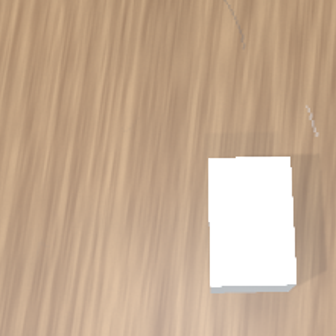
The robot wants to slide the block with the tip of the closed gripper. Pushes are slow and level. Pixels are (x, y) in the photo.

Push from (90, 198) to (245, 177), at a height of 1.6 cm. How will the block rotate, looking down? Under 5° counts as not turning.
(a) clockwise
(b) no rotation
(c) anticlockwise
a
